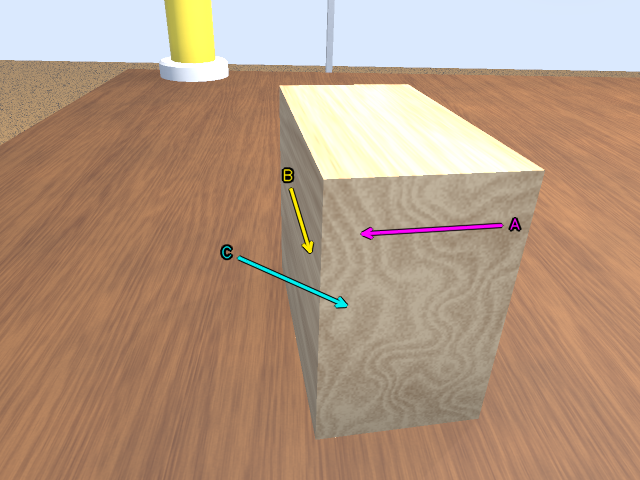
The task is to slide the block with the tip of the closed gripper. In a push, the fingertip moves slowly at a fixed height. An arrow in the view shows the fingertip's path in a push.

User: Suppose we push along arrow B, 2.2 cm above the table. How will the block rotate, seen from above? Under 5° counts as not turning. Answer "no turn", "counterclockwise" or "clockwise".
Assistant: counterclockwise
